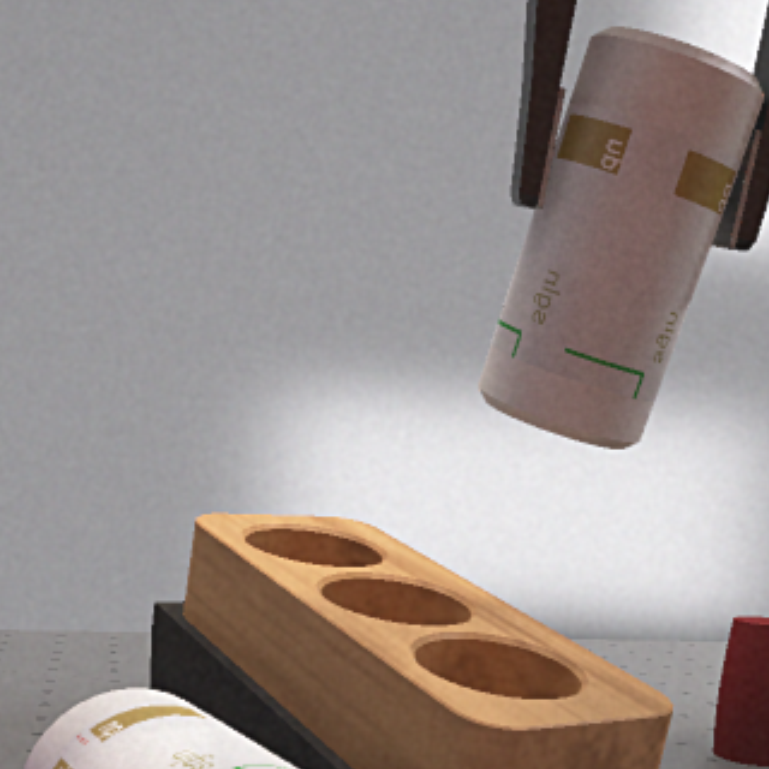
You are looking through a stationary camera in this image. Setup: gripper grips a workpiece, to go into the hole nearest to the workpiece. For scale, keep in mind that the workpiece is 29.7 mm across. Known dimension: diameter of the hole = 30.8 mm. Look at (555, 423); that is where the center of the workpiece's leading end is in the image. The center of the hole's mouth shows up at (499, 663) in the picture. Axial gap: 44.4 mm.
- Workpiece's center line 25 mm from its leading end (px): (603, 283)
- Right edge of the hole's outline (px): (582, 680)
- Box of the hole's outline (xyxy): [415, 633, 582, 697]
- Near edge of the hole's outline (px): (493, 692)
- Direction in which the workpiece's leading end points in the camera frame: [-0.32, 0.92, 0.25]
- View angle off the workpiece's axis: 83°
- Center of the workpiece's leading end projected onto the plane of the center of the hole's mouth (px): (507, 661)
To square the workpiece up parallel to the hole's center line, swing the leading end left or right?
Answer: Right
